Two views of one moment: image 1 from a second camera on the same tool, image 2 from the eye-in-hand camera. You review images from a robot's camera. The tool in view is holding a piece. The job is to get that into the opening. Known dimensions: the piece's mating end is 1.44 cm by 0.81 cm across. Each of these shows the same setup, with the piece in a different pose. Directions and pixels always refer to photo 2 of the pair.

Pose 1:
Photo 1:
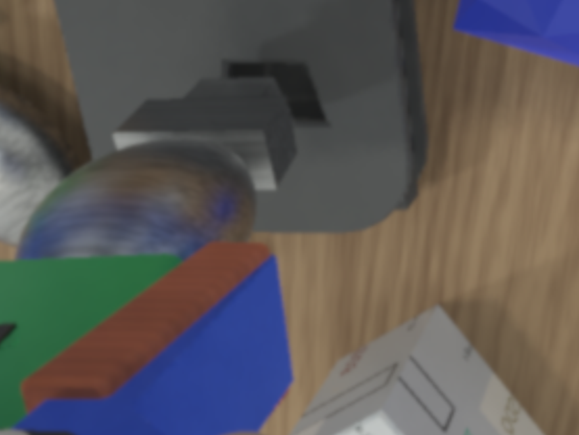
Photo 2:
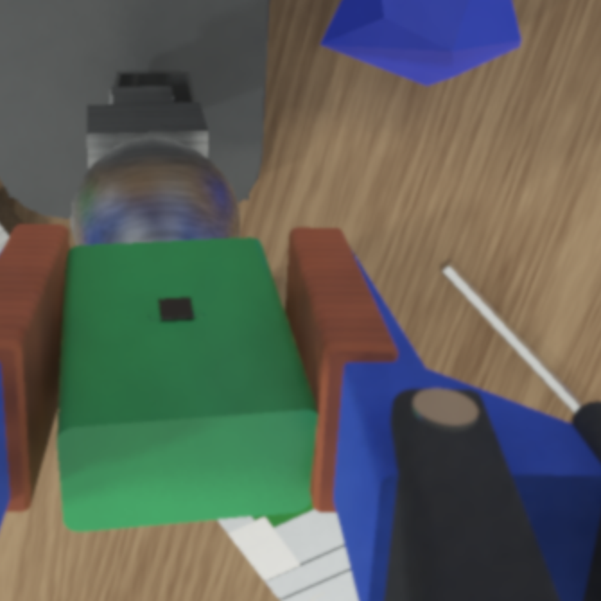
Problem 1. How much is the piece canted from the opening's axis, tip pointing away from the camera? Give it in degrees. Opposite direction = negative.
-5.1
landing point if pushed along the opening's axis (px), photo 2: (142, 99)
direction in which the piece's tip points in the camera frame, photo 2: [-0.13, -0.48, 0.87]
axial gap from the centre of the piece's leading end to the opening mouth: 0.45 cm

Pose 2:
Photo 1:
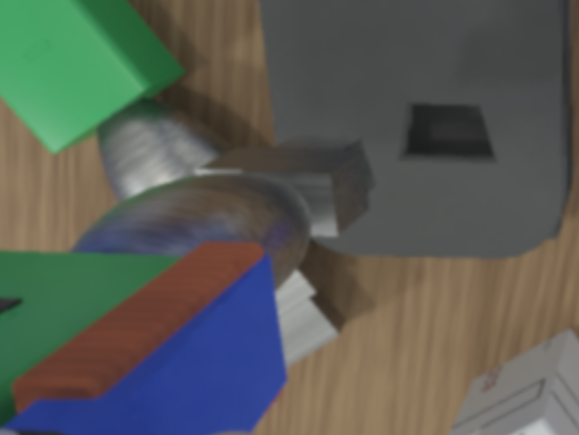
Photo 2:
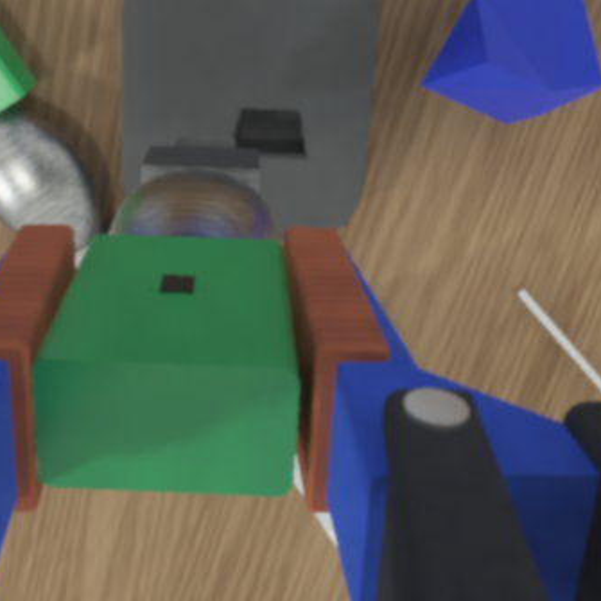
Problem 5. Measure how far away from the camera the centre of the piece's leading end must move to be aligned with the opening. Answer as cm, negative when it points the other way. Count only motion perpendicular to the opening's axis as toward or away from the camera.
+0.30
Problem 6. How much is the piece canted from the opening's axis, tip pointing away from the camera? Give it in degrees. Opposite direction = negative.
+0.9
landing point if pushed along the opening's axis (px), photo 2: (205, 130)
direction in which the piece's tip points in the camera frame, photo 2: [0.04, -0.31, 0.95]
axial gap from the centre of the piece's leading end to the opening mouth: 1.86 cm
